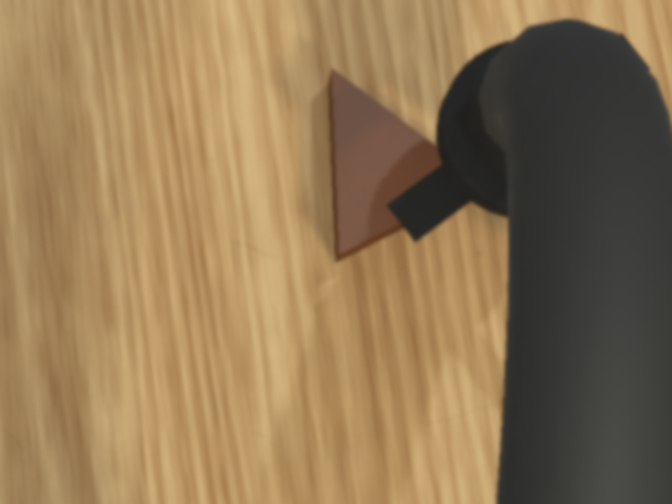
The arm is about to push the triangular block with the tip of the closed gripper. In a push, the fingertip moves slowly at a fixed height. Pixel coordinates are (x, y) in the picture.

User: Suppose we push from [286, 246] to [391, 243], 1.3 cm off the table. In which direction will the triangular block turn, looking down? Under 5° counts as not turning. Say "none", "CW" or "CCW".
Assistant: CCW
